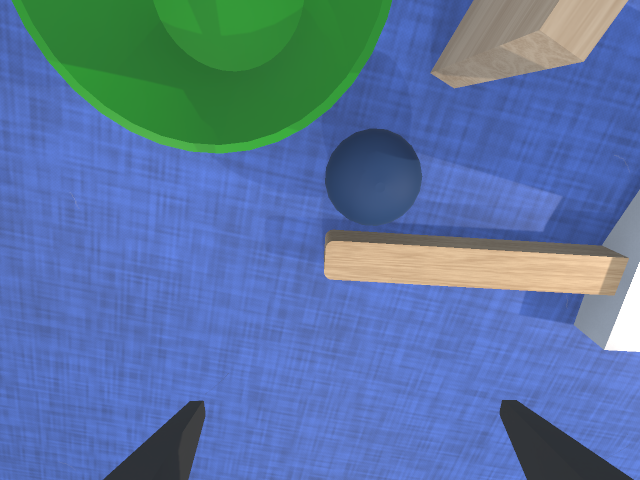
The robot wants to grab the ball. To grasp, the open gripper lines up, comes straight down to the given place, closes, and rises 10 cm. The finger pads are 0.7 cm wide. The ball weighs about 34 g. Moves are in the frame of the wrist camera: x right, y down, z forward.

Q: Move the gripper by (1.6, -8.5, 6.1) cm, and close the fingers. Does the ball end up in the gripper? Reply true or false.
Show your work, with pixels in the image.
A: Open fingertips: (276, 179) and (467, 178)
Their height above the table: 2.3 cm
Way in: clear.
The fingers overlap it by 2.4 cm from their tips.
Width at the pads: 4.7 cm
Once gripped, the pads press on it head-on.
Weight: about 34 g
Center of mass: (372, 178), 0.1 cm horizontally from the middle of where it's gripped
The pads can hold that.
Answer: true
